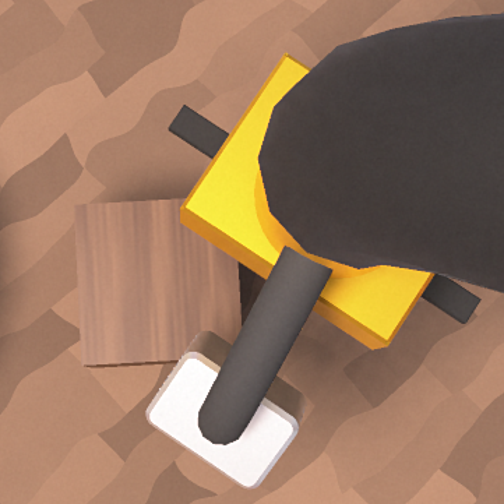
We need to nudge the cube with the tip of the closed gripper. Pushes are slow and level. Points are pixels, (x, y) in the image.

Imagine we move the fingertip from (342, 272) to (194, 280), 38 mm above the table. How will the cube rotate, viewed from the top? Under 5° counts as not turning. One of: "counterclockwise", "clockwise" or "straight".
straight
